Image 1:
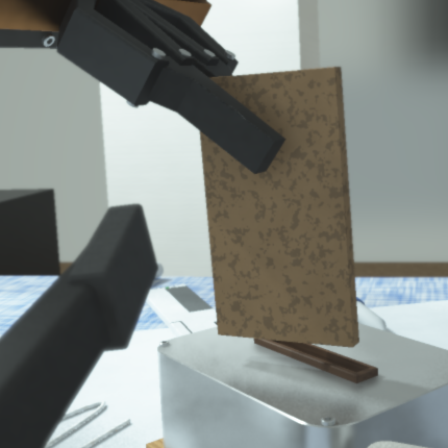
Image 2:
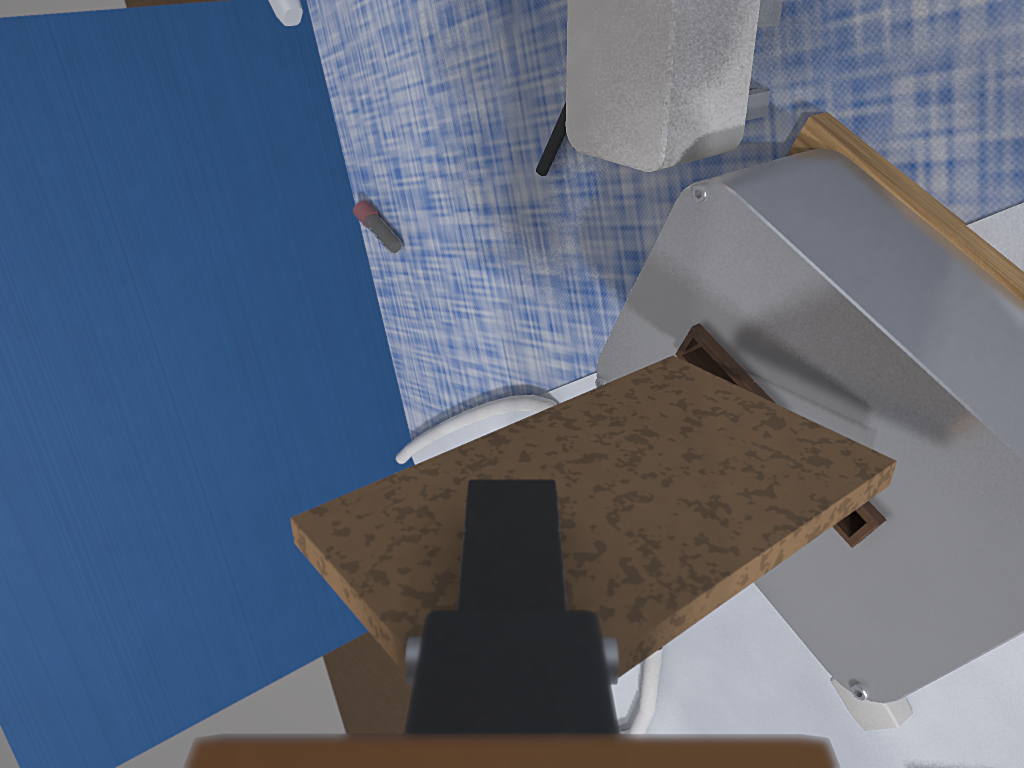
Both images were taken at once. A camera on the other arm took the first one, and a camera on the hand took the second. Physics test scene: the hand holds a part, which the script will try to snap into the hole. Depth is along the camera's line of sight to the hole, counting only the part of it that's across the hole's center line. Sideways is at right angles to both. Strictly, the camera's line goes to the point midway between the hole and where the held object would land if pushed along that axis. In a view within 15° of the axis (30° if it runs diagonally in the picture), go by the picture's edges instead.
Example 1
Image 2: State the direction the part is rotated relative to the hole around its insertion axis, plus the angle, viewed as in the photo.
counterclockwise, 25°
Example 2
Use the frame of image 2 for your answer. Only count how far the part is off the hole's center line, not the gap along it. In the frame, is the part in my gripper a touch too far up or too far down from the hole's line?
up
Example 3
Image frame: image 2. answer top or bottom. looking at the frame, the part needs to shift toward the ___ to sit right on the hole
bottom
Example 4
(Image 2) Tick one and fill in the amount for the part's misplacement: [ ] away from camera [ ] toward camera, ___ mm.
Toward camera, 11 mm
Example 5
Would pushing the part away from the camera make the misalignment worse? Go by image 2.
No
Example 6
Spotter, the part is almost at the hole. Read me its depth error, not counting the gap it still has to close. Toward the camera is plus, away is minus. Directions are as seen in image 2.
+11 mm
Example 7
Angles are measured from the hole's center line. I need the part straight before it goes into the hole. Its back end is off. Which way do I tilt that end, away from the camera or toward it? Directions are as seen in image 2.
Away from the camera.
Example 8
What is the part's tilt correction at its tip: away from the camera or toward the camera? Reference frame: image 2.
The tip needs 2° toward the camera.
